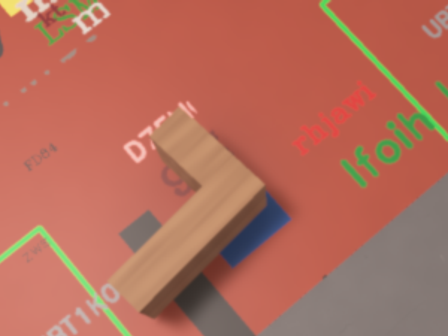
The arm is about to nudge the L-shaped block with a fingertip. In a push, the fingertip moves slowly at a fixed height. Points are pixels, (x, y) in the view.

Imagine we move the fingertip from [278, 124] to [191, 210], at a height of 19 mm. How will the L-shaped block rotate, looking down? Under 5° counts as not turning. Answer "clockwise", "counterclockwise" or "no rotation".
no rotation
